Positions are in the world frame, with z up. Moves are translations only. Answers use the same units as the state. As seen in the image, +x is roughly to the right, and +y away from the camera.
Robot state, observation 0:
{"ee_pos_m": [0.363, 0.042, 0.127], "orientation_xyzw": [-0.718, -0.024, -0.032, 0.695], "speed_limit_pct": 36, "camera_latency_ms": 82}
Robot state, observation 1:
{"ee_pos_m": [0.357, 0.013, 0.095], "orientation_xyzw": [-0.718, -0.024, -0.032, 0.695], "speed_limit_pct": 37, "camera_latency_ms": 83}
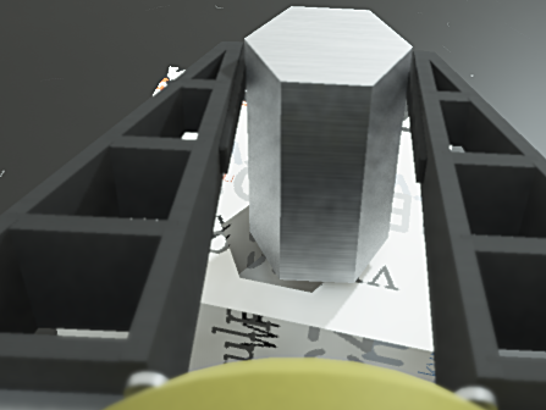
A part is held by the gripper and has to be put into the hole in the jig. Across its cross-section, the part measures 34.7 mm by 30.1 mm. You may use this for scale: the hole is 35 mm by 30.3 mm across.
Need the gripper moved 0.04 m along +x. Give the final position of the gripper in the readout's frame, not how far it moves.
[0.397, 0.013, 0.095]
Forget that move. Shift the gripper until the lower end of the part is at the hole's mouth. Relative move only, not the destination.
[-0.007, 0.001, -0.003]
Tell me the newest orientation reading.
[-0.718, -0.024, -0.032, 0.695]
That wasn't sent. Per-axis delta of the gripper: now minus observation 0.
[-0.006, -0.029, -0.032]
